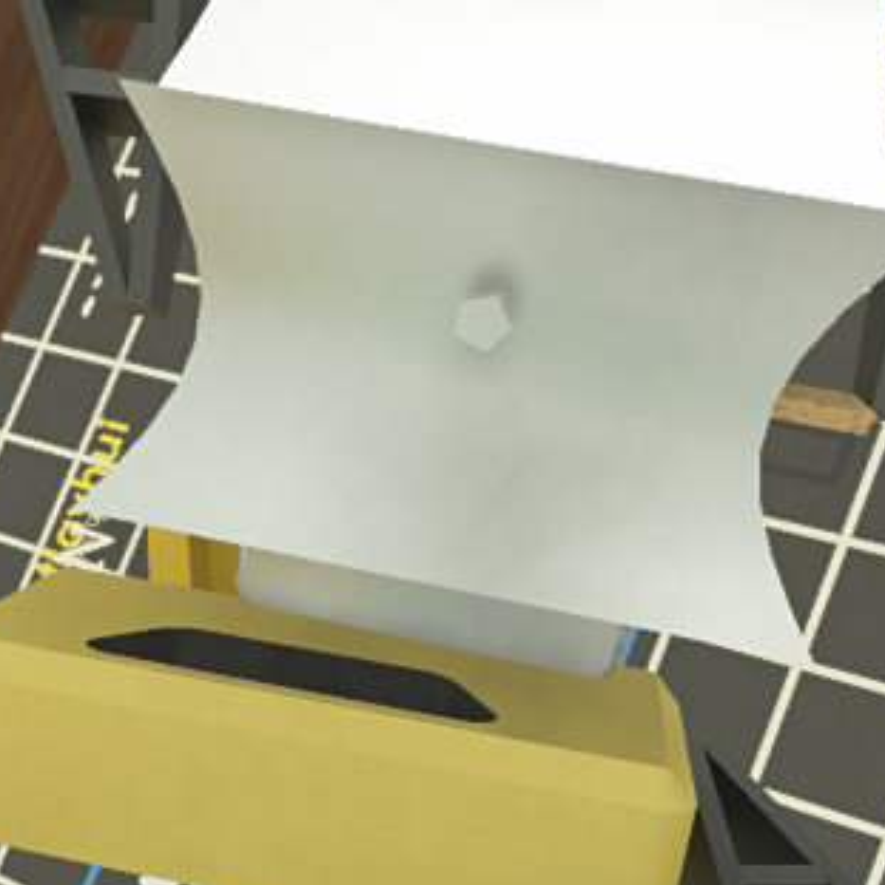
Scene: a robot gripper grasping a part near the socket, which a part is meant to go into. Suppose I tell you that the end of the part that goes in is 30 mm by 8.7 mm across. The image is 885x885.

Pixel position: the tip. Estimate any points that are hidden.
(425,624)

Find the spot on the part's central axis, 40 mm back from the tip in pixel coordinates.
(538,85)

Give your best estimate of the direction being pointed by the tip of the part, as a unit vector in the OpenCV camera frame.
[-0.15, 0.91, 0.37]

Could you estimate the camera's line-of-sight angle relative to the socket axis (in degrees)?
74°

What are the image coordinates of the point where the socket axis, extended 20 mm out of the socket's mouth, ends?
(331,421)

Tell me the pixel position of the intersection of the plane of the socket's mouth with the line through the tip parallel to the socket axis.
(414,687)

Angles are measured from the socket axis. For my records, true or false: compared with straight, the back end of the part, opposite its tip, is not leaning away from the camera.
True

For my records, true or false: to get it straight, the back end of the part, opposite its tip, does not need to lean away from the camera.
False

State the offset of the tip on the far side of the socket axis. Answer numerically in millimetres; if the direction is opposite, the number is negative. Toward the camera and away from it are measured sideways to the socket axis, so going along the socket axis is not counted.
-0.7

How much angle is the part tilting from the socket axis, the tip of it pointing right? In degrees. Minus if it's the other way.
-2

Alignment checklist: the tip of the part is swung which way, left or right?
left

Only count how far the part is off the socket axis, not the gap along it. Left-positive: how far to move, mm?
9.7 mm

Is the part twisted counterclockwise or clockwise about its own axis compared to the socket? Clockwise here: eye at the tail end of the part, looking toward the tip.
Counterclockwise
